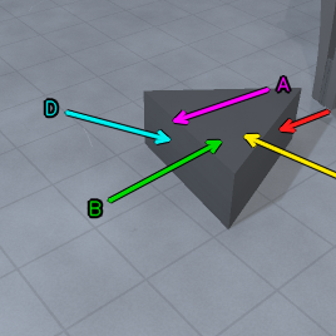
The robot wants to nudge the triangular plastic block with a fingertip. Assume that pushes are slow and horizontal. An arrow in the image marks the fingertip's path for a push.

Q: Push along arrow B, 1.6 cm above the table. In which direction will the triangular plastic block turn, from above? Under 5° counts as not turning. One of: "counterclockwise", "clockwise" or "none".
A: none
